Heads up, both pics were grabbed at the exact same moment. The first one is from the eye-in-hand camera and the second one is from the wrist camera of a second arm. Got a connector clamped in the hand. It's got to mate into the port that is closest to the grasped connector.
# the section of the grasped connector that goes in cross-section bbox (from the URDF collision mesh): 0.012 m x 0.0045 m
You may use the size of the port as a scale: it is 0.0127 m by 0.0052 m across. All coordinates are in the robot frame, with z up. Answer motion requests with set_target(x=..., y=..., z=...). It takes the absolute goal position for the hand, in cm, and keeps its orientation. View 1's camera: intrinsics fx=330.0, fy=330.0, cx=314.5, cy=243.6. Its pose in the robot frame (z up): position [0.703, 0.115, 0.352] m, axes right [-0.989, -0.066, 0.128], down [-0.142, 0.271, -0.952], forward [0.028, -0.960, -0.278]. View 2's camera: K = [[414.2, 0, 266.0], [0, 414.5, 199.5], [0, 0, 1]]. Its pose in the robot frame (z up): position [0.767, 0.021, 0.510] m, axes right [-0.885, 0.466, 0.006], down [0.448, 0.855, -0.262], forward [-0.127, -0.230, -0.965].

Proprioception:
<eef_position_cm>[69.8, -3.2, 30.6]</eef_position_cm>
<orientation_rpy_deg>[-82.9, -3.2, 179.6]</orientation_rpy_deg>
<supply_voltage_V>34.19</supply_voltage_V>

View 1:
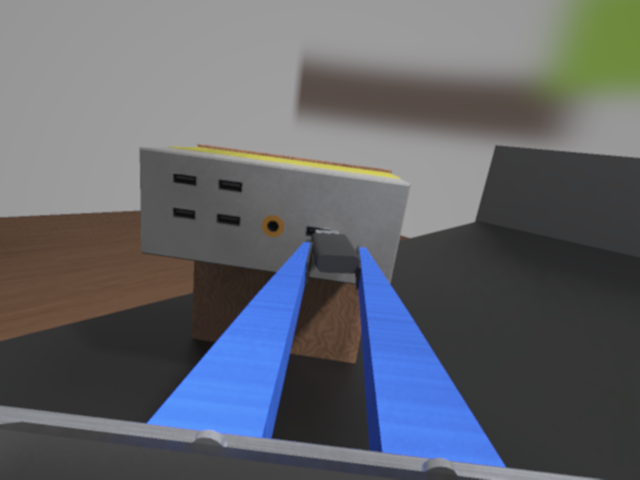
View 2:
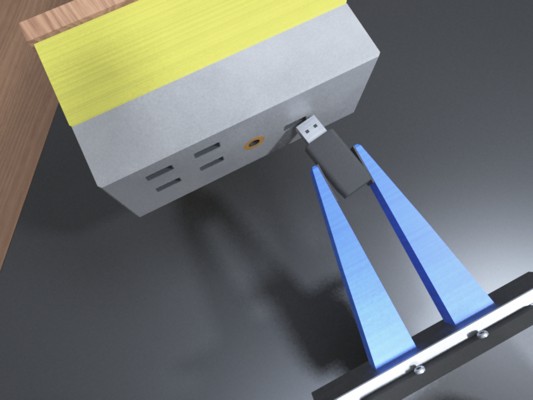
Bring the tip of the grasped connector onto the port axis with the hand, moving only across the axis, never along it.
set_target(x=70.3, y=-3.2, z=30.6)
